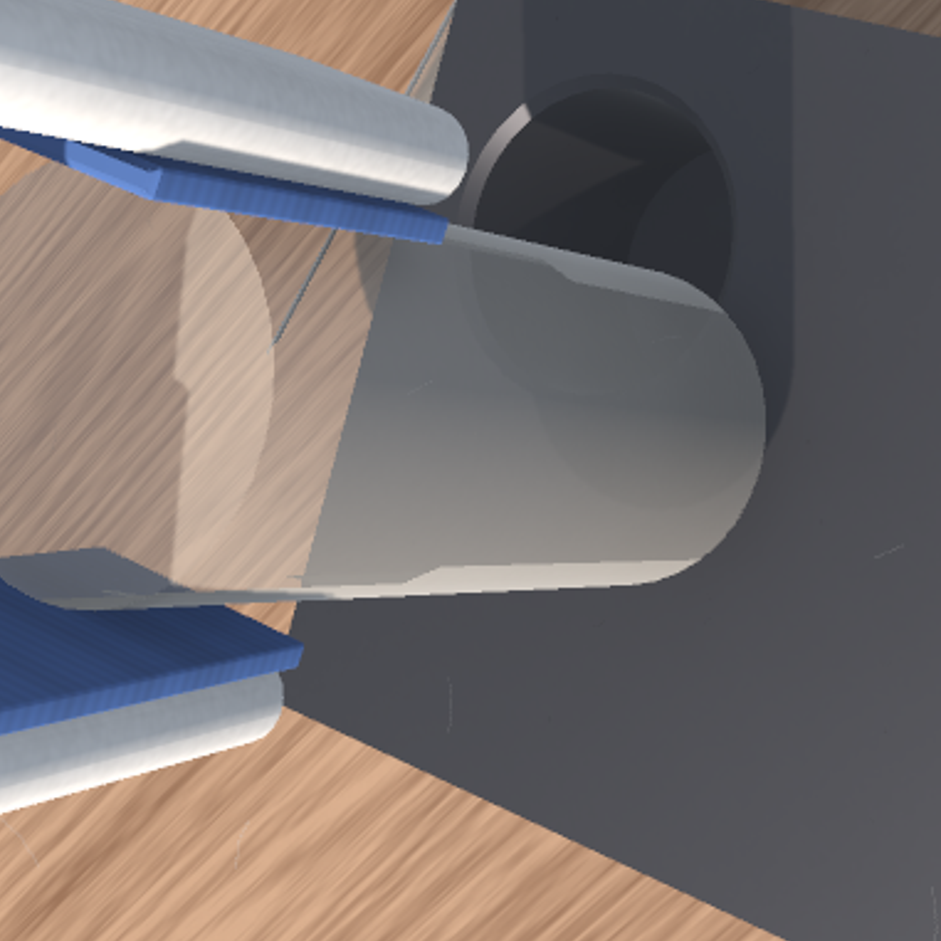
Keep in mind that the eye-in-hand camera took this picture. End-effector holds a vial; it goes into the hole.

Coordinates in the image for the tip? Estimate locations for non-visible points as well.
(628, 426)

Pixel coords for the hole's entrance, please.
(590, 239)

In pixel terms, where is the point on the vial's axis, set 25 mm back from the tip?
(473, 412)

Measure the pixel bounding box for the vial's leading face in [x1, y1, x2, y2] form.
[509, 286, 755, 568]

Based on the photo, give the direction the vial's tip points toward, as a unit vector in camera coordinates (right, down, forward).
[0.46, 0.05, 0.89]

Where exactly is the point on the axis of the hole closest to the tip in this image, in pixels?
(558, 231)

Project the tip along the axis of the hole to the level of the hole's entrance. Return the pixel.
(659, 430)

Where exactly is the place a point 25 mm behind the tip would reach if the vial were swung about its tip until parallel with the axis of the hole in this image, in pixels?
(463, 409)

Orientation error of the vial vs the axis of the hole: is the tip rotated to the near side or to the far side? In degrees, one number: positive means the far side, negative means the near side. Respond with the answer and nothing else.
2

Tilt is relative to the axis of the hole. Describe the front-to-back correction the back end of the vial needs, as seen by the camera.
Leaning away from the camera

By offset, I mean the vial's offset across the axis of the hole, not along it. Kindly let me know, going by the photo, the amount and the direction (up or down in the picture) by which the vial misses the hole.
Down, 16.2 mm

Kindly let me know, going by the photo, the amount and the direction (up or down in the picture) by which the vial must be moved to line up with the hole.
Up, 16.2 mm

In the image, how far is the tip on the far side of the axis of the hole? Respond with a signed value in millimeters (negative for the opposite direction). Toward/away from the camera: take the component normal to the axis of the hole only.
-11.0
